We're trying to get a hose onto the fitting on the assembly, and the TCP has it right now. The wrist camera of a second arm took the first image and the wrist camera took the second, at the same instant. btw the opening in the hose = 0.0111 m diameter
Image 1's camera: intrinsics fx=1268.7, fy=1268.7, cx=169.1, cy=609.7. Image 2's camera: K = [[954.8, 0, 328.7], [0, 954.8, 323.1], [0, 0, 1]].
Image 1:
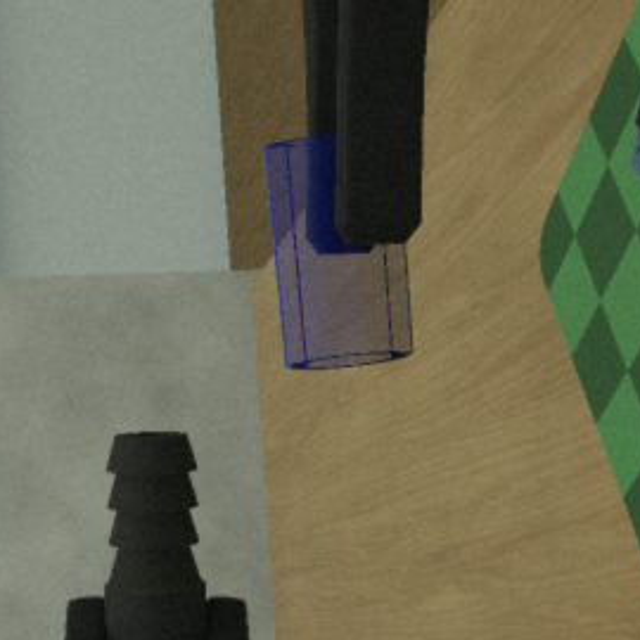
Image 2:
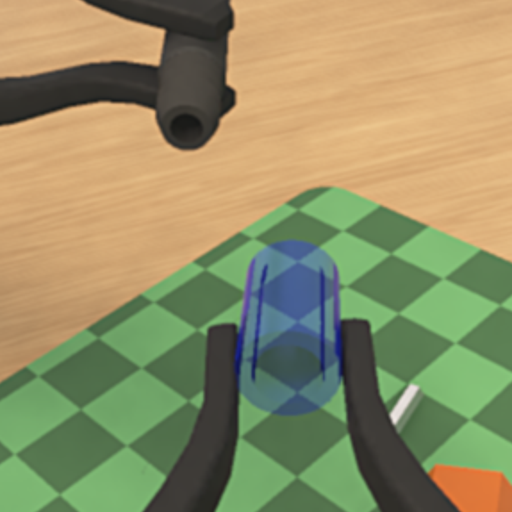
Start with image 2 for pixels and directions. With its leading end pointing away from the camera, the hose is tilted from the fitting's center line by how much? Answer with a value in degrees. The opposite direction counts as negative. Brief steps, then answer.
If it were straight, the hose would be seen about 38° from end-on
It's seen about 32° from end-on
Its back end leans 38 - 32 = 6° toward the camera, so its leading end points away from the camera
Answer: +6
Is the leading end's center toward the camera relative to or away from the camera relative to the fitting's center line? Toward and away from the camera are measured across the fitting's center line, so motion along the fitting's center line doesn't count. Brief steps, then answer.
Image 2: leading end at (293, 279), fitting at (186, 128)
Image 1: leading end at (348, 360), fitting at (150, 434)
Let g be the gap along the axis, d the offset away from image 2's camera, and s the offset to the right in image 2
s ≈ 18.3 mm
In image 2 it looks 23.1 mm out along the axis: 0.49 g + 0.87 d - 0.1 s = 23.1
In image 1 it looks 8.7 mm out along the axis: 1.0 g + 0.08 s = 8.7
Solving: g = 7.2 mm, d = 24.6 mm
Answer: away
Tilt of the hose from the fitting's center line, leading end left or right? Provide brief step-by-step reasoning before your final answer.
Leading end at (293, 279)
20 mm back along its center line: (289, 347)
If it were straight, that would be at (296, 357)
The difference has a component of 7.9 px left
At about 6.34 px/mm, that's 7.9 / 6.34 = 1.2 mm
Its back end leans asin(1.2 / 20) = 3° that way, so its leading end points right
Answer: right
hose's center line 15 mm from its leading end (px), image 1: (339, 238)
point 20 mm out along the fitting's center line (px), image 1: (146, 254)
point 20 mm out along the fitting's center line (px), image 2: (179, 196)
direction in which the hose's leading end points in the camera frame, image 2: [0.00, -0.57, 0.82]
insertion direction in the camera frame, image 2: [-0.06, -0.65, 0.76]
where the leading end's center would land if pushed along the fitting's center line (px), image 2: (291, 255)
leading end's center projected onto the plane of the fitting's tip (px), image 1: (348, 418)
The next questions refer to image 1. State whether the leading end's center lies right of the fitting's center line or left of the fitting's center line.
right
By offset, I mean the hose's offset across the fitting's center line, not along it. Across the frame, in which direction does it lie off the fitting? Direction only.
right
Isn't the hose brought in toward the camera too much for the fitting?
No
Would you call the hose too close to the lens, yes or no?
No
